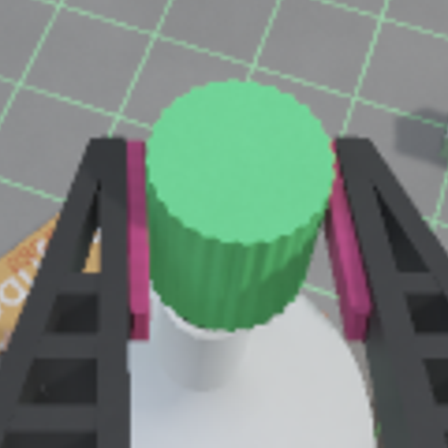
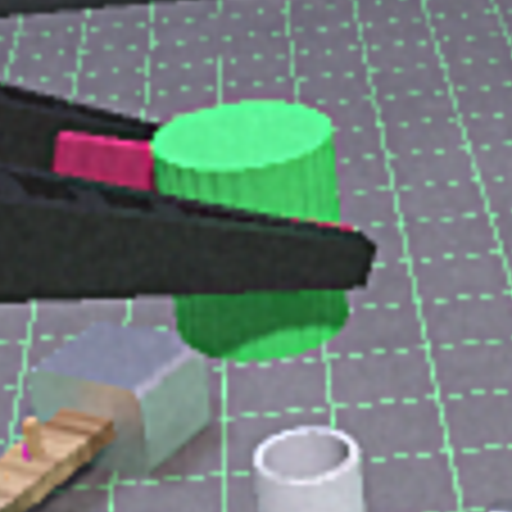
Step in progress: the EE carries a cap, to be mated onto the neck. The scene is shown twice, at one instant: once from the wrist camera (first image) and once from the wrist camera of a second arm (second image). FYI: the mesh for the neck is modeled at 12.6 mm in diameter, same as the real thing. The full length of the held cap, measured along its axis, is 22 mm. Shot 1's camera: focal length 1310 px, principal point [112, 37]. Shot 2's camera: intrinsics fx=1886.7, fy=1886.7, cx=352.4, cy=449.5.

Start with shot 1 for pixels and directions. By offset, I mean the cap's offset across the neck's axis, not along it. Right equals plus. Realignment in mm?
-1.2 mm
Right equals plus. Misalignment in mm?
1.2 mm
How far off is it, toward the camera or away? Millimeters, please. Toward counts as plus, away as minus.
+3.5 mm
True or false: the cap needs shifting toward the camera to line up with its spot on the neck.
False
